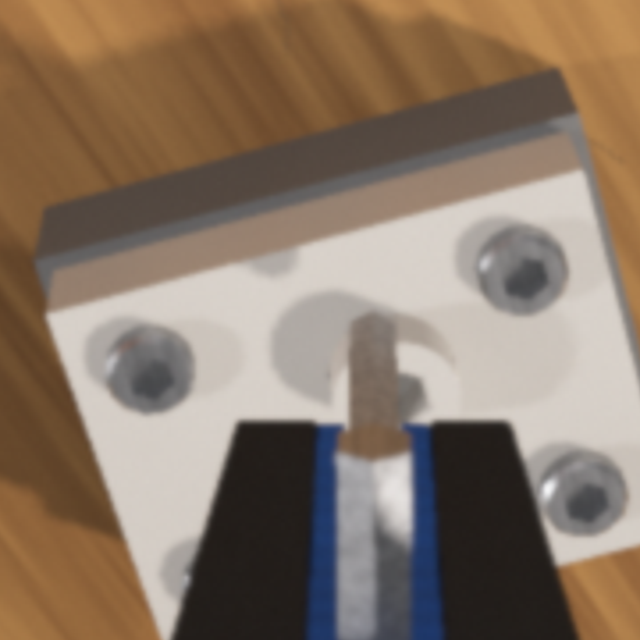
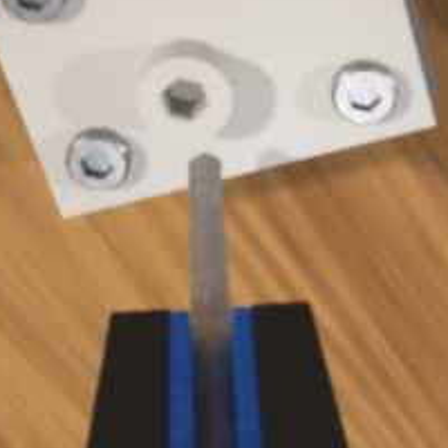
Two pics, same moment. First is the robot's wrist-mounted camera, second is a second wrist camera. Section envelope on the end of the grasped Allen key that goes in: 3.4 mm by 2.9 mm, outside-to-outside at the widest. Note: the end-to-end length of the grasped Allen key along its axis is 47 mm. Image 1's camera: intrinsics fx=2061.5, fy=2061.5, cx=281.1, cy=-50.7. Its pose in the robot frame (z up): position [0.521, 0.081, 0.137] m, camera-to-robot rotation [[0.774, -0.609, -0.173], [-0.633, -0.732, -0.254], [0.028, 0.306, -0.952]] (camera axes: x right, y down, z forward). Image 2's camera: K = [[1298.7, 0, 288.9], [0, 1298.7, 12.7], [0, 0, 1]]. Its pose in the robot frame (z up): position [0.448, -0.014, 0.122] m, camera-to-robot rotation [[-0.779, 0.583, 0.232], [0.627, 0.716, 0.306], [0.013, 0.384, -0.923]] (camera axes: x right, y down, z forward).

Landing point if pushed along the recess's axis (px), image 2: (205, 157)
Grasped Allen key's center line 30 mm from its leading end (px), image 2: (214, 410)

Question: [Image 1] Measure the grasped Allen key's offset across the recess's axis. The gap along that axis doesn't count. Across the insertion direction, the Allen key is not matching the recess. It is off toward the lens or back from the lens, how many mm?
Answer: Toward the lens, 6 mm.

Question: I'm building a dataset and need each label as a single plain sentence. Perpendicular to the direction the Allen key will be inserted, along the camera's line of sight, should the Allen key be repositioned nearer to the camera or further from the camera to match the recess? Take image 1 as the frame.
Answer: It should be repositioned further from the camera.

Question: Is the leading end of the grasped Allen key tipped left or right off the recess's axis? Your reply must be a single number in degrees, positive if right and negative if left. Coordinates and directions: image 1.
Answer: 3

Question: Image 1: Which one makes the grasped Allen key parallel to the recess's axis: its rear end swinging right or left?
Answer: Right

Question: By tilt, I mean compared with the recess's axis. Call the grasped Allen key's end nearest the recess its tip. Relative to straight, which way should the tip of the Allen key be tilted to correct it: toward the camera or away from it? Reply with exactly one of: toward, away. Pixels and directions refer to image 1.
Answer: toward

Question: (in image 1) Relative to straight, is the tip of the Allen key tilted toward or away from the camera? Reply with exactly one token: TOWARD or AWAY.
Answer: AWAY
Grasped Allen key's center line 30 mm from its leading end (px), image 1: (374, 590)
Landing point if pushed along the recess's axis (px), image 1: (371, 321)
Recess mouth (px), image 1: (397, 400)
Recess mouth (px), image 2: (184, 100)
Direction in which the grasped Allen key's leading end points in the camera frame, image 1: [0.04, -0.24, 0.97]
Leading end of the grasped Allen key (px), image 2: (204, 166)
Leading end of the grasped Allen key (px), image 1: (373, 333)

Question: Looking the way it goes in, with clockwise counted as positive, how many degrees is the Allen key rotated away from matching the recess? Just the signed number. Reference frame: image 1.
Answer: +15

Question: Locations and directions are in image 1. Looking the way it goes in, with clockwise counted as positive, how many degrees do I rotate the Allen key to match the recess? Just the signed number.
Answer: -15
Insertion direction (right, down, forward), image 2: [-0.01, -0.38, 0.92]
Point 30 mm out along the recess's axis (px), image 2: (156, 301)
